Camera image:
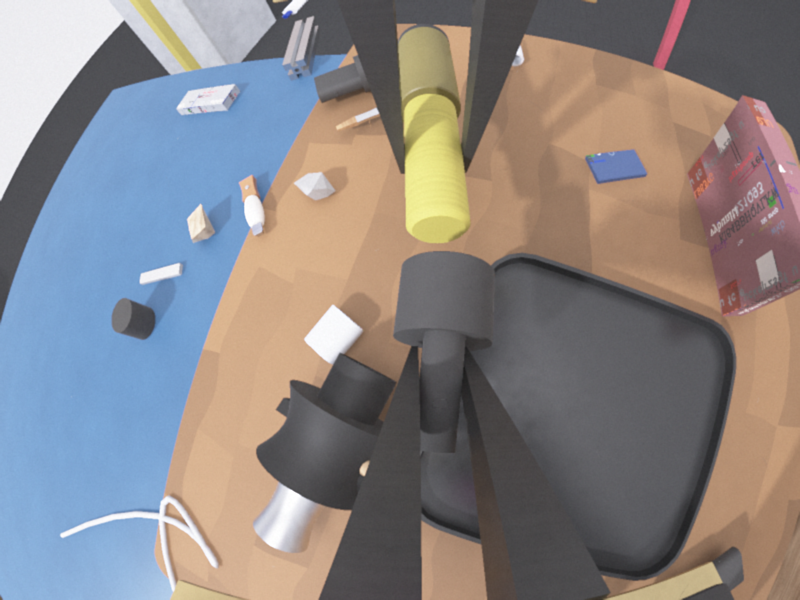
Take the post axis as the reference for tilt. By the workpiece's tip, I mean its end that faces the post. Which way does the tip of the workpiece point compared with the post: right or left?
Right
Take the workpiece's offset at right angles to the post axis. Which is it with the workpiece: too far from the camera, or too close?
Too close to the camera, 4.3 mm.
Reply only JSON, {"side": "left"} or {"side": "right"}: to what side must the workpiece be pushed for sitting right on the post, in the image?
{"side": "left"}
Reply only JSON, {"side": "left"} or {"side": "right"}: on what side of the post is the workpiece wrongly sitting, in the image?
{"side": "right"}
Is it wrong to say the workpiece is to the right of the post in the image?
No
